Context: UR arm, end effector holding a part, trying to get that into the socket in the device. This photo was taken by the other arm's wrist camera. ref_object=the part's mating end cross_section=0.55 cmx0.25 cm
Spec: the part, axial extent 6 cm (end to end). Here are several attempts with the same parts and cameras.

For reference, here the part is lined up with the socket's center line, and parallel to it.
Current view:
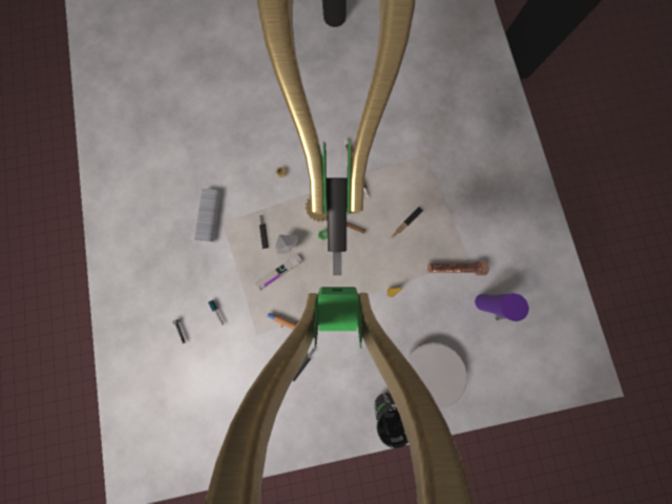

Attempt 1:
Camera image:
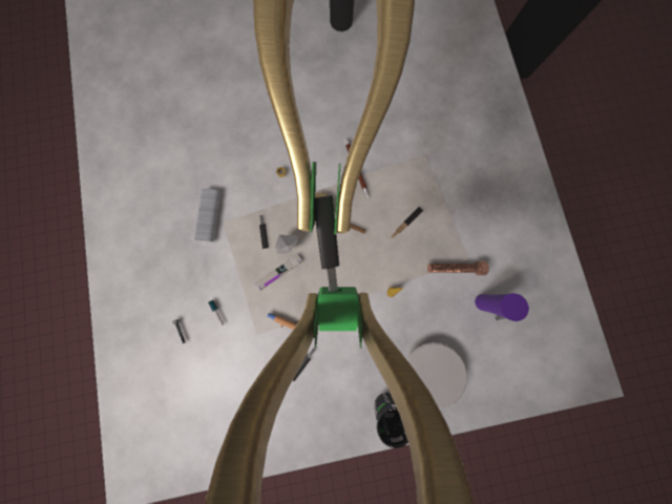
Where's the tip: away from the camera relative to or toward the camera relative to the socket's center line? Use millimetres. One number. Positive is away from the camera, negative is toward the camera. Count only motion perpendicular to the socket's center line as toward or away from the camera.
-2.5
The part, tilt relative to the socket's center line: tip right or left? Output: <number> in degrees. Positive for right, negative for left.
+5
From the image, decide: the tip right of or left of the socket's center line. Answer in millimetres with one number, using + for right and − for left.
-2.6
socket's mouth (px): (337, 289)
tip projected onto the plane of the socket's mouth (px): (333, 291)

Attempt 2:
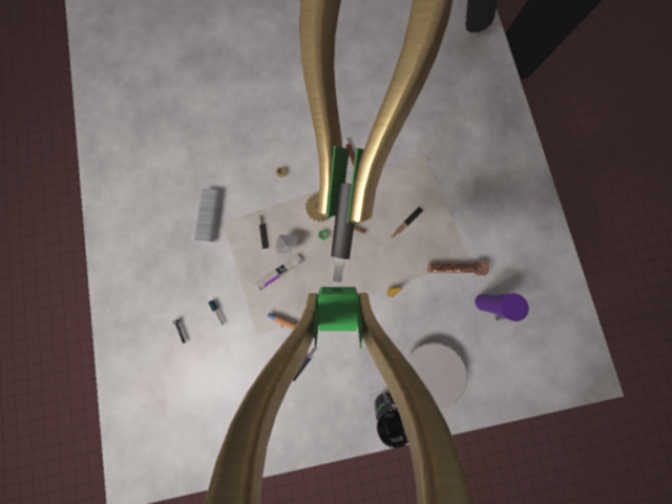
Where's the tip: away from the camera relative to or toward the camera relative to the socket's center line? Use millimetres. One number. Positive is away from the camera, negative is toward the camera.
-3.5
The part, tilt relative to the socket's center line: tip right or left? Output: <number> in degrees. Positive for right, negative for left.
-7
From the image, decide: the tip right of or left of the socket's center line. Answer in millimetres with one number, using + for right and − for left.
-0.1
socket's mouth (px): (337, 289)
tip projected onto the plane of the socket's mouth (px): (337, 292)

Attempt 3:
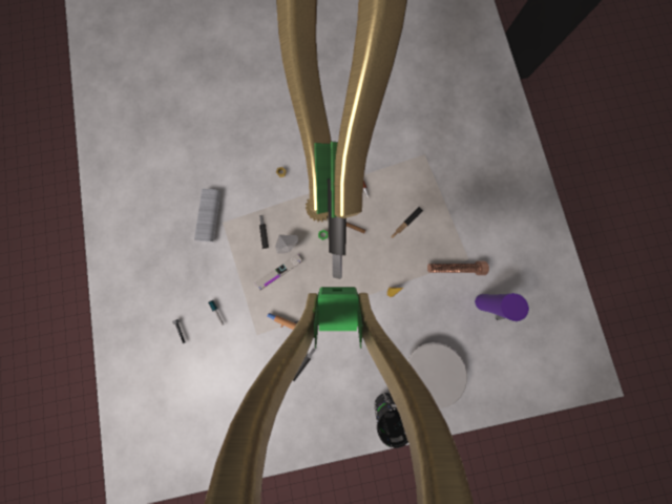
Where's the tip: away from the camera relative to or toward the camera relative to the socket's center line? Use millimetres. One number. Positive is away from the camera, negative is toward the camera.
-3.3
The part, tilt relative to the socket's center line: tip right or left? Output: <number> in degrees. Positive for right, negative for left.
0
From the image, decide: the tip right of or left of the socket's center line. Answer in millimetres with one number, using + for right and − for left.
0.0
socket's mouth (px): (337, 289)
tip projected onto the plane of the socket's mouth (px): (337, 292)
